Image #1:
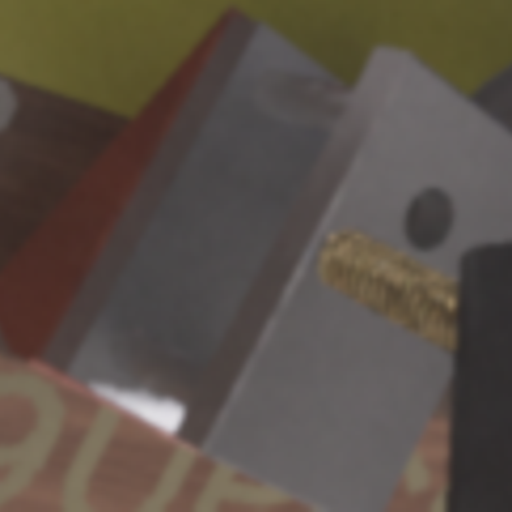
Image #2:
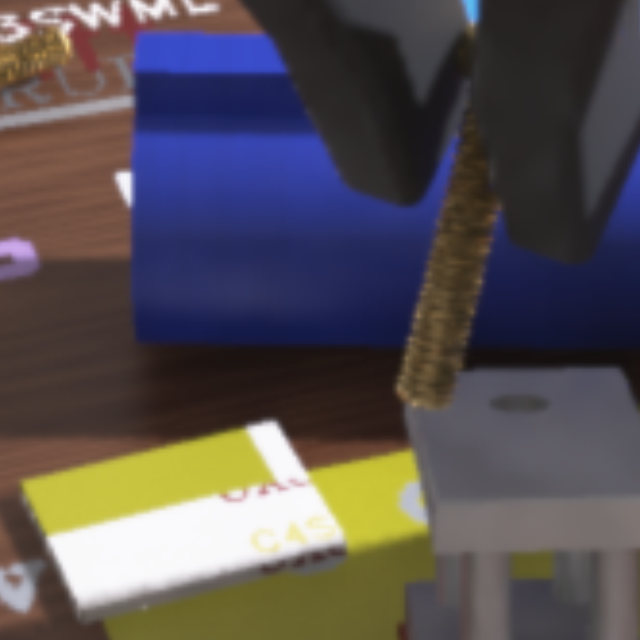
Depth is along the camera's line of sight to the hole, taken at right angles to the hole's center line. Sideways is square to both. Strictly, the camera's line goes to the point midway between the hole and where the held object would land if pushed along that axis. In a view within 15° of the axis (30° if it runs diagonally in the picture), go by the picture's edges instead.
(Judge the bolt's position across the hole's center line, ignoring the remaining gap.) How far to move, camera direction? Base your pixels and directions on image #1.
12.3 mm away from the camera.

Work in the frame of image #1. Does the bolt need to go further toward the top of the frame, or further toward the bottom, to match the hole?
Further toward the top

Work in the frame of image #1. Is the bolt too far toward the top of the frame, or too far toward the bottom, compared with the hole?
Too far toward the bottom

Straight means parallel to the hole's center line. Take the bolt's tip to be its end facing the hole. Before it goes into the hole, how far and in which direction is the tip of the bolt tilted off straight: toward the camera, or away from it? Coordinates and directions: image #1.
11° toward the camera

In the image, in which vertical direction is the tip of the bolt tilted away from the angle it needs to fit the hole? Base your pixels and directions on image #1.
Up

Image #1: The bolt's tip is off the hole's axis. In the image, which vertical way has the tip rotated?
Up
